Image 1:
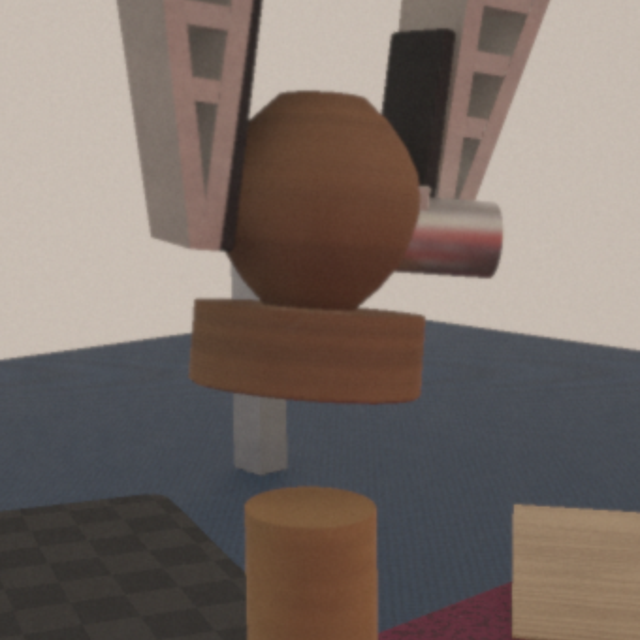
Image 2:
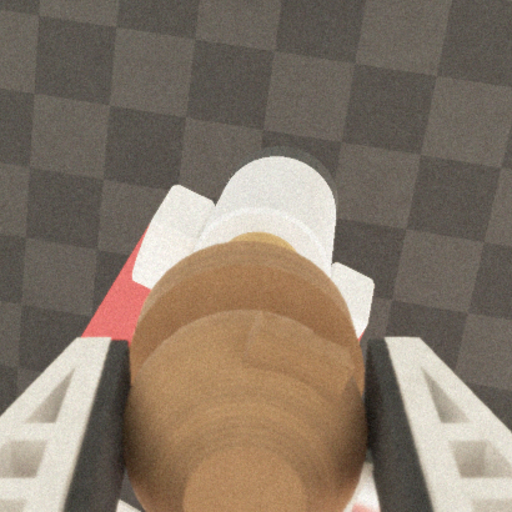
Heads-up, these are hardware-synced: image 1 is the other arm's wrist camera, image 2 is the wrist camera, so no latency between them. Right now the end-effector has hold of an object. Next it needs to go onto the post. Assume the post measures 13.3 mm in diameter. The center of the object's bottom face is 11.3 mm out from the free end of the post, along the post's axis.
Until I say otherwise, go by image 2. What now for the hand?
Tilt the object's rear end 6° to the left and 4° away from the viewer, pivoting on its leading end. Shift the object 0.8 mm to the left and 4.3 mm away from the viewer. Then guide it straight on.
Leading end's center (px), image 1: (303, 387)
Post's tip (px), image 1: (310, 506)
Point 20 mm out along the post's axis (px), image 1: (307, 310)
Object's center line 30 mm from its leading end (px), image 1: (322, 102)
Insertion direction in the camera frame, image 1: [0.02, 1.00, 0.07]
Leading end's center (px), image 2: (245, 344)
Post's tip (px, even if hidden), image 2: (241, 332)
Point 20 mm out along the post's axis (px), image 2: (216, 417)
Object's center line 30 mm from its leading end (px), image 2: (244, 499)
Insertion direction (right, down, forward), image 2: [0.12, -0.30, 0.95]
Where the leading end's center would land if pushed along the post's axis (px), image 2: (256, 303)
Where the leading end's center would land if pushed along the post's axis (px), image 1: (304, 493)
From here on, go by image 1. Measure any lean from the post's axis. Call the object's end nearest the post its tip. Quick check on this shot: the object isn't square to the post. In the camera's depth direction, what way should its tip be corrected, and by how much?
Away from the camera, 6°
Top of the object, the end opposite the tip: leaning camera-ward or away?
Away
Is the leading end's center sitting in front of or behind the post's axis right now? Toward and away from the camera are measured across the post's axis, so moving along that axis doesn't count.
Behind
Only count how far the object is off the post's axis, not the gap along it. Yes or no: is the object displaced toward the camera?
No
